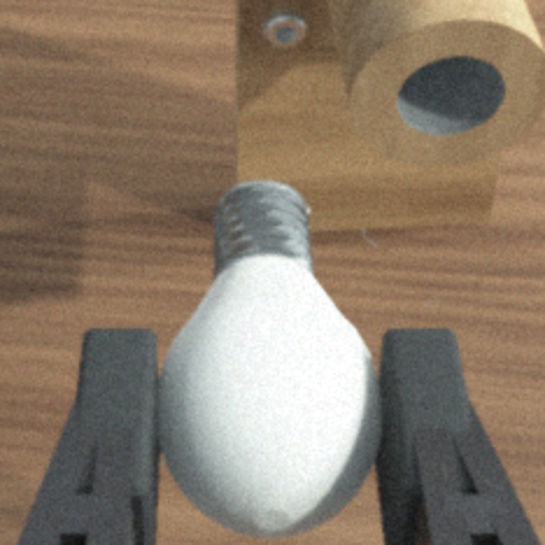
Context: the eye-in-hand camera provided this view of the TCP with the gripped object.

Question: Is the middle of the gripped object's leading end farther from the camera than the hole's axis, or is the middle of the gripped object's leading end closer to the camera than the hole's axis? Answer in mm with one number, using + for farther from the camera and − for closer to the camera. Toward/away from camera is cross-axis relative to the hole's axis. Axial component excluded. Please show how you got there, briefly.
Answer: Leading end at (261, 211), hole at (451, 96)
Gap along the axis ≈ 1.6 mm
Pushed straight in, it lands at (260, 200)
Its miss has a component of 68.7 px farther from the camera
Scale that way ≈ 5.63 px/mm
Offset = 68.7 / 5.63 = 12.2 mm
=> +12.2
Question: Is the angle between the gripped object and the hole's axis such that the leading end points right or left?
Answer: Right
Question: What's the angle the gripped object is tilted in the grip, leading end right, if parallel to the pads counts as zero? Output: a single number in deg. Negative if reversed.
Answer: 0
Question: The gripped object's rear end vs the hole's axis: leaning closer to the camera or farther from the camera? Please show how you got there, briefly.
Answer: If it were straight, the gripped object would be seen about 51° from end-on
It's seen about 48° from end-on
Its rear end leans 51 - 48 = 3° closer to the camera, so its leading end points farther from the camera
=> Closer
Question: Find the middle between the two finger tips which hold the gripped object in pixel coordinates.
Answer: (267, 384)
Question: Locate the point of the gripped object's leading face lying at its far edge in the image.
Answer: (269, 242)
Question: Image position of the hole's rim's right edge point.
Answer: (505, 86)
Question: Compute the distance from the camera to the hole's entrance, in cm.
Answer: 14.4 cm
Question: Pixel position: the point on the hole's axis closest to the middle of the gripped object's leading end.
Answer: (454, 106)
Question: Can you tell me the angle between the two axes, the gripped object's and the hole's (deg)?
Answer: 4°
